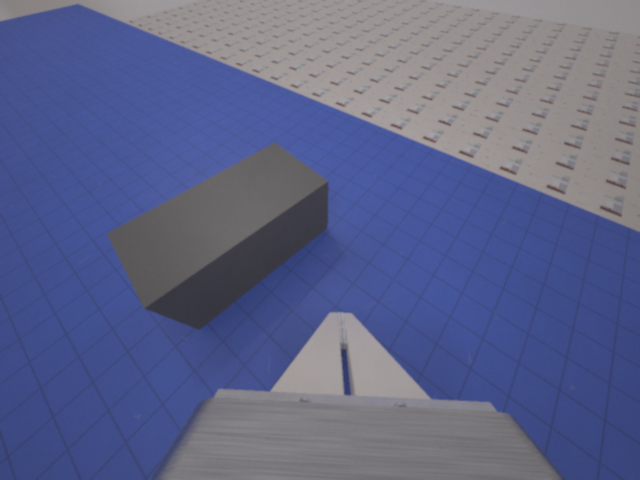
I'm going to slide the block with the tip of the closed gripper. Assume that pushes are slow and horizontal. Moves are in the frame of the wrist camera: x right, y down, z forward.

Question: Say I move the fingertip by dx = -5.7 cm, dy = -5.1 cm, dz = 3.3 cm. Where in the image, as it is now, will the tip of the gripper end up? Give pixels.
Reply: [271, 243]

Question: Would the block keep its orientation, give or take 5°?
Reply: No
